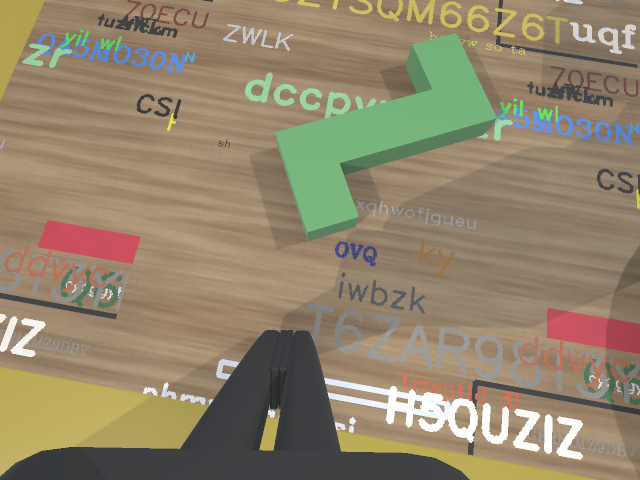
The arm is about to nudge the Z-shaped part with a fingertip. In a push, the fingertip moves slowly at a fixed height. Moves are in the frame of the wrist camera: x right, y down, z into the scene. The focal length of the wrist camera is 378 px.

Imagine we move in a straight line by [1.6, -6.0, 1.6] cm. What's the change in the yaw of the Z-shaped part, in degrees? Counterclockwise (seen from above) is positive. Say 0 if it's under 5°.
-14

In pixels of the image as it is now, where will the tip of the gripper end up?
[328, 187]

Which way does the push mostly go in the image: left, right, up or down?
up

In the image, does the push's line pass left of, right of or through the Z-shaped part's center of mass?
Left of it

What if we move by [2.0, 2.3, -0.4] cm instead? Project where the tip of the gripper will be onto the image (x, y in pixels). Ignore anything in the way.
[343, 412]
